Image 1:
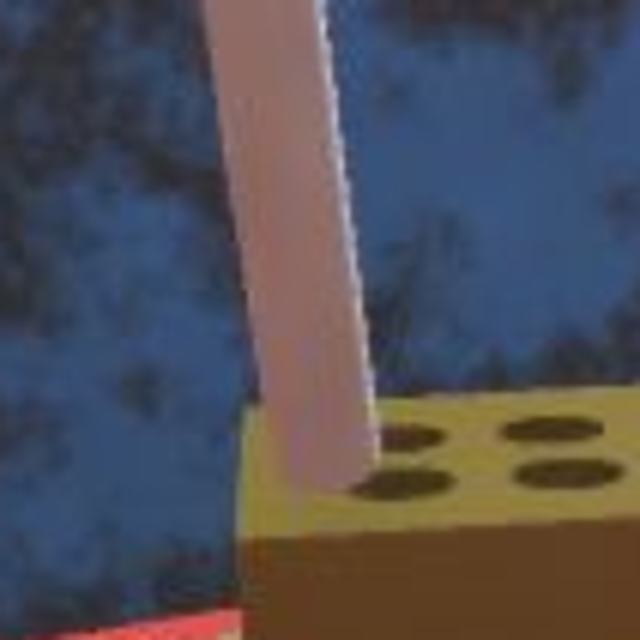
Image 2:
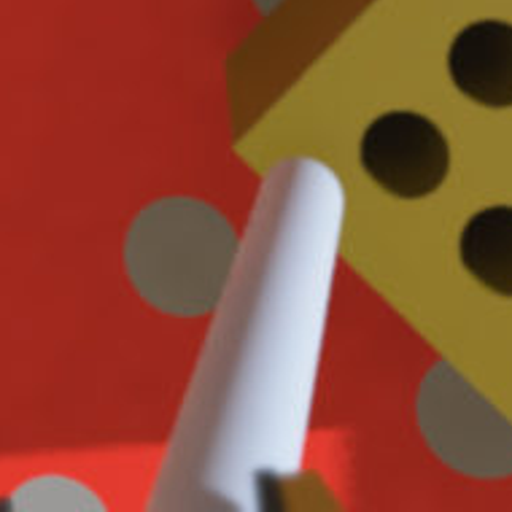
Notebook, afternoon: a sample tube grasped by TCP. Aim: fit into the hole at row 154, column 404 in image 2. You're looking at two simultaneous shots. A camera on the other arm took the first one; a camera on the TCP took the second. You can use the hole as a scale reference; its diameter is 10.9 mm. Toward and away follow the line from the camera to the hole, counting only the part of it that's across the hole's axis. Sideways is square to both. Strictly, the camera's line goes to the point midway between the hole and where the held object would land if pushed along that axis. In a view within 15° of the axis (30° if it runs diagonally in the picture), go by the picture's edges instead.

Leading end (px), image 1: (328, 470)
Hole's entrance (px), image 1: (399, 483)
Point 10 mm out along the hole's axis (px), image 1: (393, 379)
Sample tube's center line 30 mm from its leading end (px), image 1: (282, 144)
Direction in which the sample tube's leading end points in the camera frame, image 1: [0.11, 0.88, 0.47]
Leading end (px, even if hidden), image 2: (302, 194)
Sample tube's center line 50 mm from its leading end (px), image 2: (250, 393)
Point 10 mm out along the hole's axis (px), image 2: (418, 176)
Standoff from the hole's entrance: 5 mm
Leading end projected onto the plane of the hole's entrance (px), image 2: (299, 183)
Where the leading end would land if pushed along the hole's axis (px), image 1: (331, 524)
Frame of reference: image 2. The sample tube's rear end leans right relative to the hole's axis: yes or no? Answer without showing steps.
No
